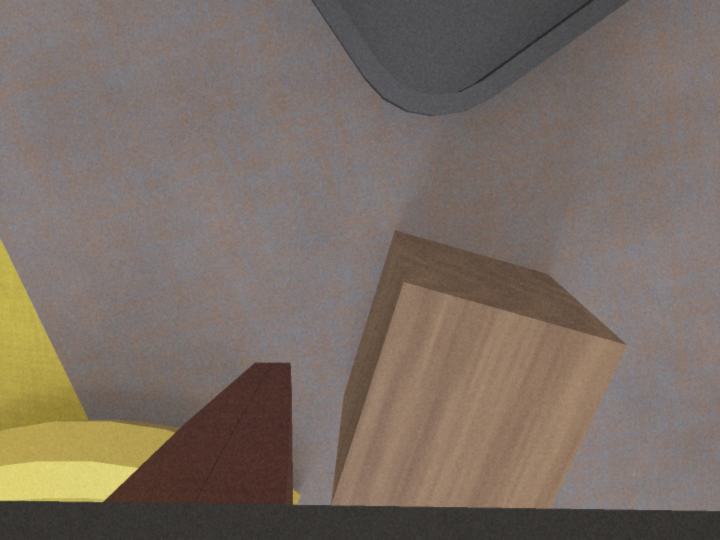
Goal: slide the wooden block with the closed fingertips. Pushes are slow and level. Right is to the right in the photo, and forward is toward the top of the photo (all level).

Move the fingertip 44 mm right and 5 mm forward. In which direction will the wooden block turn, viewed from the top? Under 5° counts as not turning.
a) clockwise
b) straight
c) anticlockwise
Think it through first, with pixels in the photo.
The push goes from (274, 372) to (420, 359).
In the photo, it goes mostly right.
The center of mass is at (453, 375). Projected to the push's height, it's at (460, 398).
The push's line passes above the center of mass.
Pushing right, above the center of mass, turns it clockwise.
Answer: a

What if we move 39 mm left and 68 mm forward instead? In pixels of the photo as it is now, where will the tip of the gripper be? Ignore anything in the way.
(118, 142)

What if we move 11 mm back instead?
(275, 404)

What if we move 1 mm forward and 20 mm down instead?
(283, 343)
